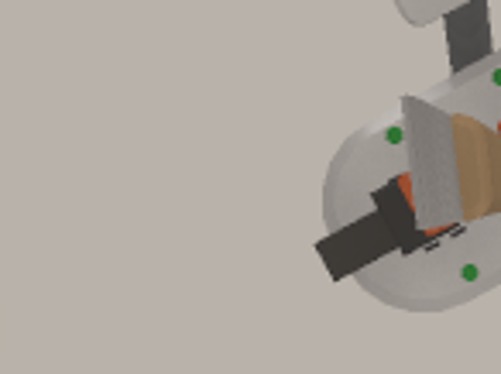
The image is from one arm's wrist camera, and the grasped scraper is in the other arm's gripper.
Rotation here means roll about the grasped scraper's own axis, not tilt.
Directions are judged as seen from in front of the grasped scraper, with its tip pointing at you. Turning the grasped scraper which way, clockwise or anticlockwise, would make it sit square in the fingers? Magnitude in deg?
Anticlockwise, 21.7°
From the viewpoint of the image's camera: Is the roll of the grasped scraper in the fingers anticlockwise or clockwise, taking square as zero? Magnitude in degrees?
Clockwise, 21.7°
